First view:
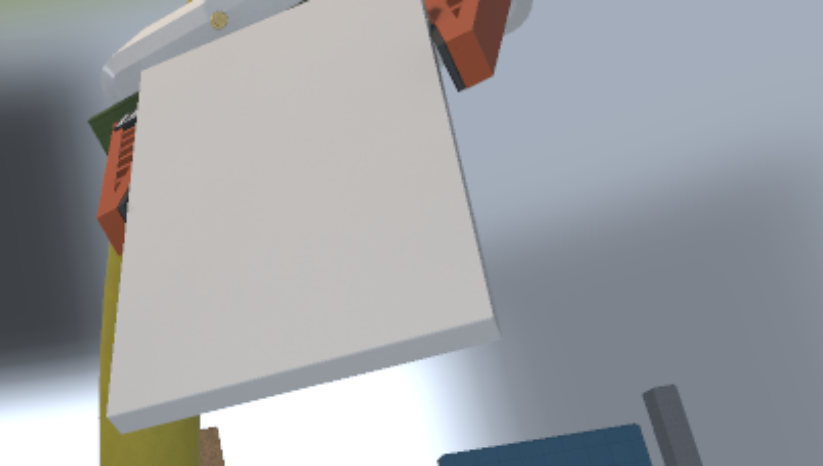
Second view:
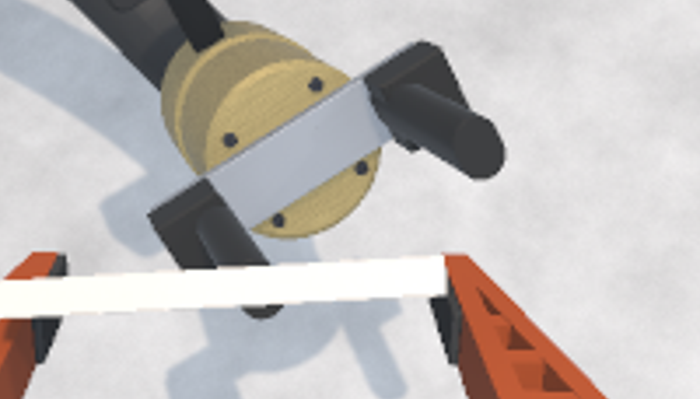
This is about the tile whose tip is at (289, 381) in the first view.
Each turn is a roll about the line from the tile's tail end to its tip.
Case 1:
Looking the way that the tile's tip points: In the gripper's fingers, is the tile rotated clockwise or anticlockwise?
anticlockwise

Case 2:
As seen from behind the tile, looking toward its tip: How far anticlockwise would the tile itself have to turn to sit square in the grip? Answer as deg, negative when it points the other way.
-3
